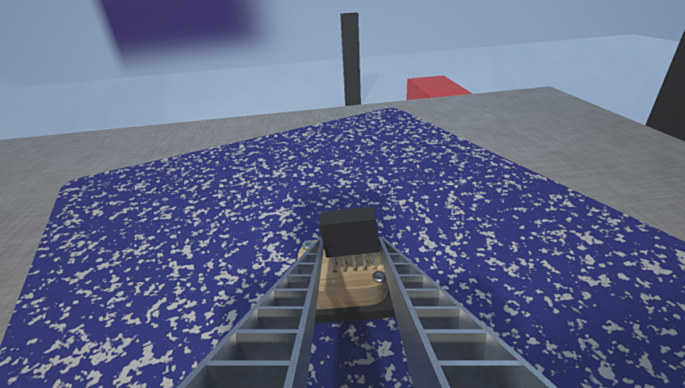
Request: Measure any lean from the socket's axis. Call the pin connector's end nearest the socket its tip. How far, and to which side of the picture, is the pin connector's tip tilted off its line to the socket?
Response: 4.9° to the right
